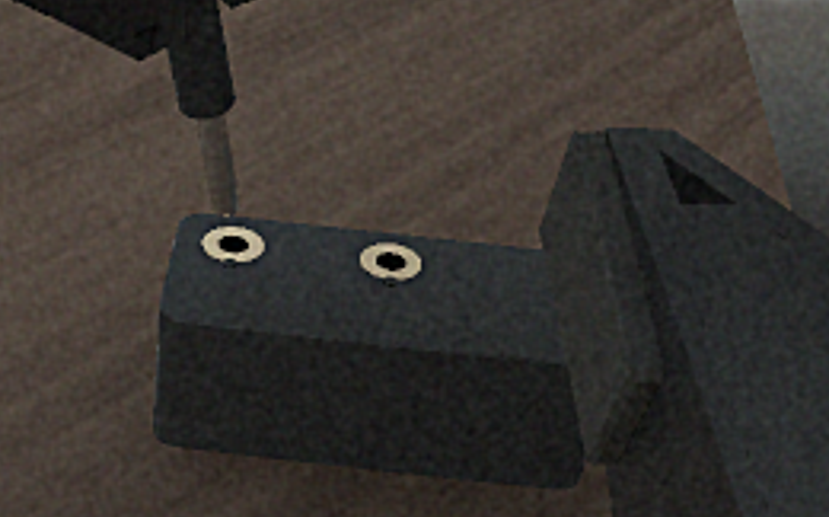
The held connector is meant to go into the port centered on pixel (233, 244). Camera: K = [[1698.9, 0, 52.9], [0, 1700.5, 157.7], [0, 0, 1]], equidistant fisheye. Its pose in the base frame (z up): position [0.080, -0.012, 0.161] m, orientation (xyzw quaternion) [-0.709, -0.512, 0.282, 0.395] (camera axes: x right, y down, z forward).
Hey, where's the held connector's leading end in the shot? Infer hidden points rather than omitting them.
(227, 209)

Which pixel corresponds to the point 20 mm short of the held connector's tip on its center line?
(204, 89)

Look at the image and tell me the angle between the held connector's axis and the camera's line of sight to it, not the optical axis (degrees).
52

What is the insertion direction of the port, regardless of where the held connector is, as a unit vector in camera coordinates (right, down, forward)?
[0.00, 0.85, 0.53]

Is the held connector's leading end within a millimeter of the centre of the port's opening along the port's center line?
no

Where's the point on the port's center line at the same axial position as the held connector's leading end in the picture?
(238, 178)

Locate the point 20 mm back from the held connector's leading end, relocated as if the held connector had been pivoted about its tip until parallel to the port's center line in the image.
(236, 81)

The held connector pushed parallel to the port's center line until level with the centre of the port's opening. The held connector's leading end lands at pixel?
(222, 276)

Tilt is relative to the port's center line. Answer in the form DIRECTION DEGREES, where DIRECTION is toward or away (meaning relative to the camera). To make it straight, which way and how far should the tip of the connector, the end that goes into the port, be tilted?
toward 6

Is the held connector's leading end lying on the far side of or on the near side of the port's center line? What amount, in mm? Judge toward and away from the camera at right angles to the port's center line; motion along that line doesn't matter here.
8.0 mm to the near side

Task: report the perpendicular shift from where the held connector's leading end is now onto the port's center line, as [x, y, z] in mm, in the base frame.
[-6.7, 4.5, 0.0]

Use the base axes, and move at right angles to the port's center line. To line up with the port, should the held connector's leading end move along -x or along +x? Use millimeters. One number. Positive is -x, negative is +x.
+6.7

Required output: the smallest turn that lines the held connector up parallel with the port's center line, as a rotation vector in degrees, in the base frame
[-13, 0, 0]

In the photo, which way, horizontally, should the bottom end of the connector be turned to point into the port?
Left

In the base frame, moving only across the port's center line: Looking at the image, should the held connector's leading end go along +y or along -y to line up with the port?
+y
